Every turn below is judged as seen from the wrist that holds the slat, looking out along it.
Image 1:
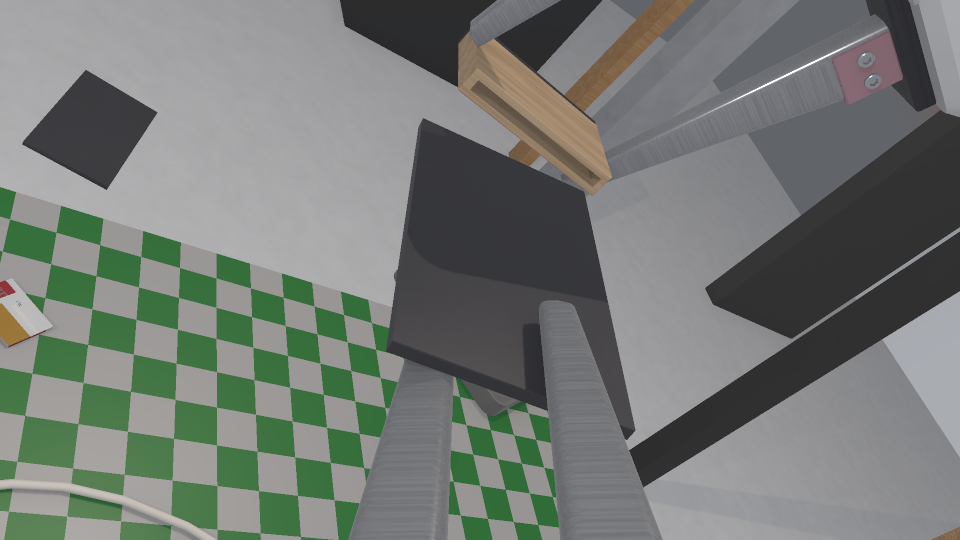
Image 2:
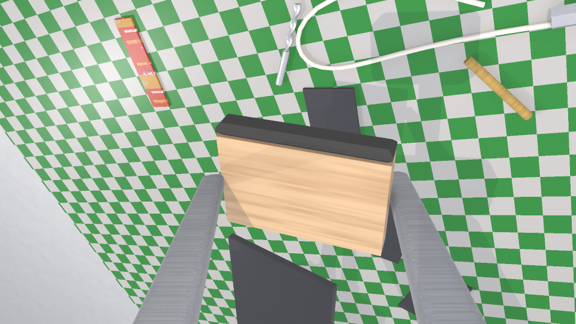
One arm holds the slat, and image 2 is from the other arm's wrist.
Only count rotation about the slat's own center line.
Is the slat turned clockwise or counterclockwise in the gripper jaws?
clockwise
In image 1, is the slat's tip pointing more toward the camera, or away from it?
away
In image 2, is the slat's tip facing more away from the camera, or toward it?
toward
